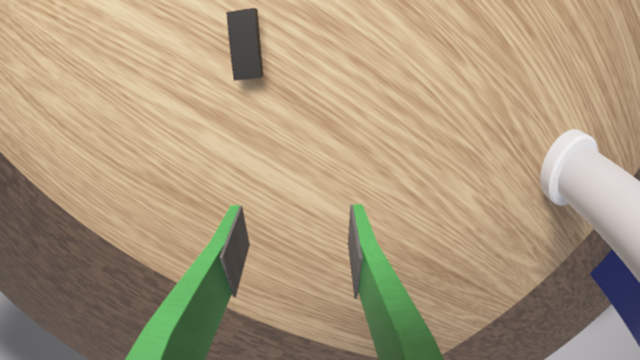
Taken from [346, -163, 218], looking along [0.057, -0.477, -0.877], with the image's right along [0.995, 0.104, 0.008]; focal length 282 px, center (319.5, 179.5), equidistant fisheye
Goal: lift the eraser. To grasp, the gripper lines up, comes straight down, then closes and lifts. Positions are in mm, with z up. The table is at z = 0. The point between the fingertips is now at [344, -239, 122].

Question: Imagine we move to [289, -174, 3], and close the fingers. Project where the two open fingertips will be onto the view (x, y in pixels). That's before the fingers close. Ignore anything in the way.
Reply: [214, 51] and [271, 46]

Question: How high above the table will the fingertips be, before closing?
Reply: 3 mm

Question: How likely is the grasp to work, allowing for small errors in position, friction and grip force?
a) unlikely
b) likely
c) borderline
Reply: b
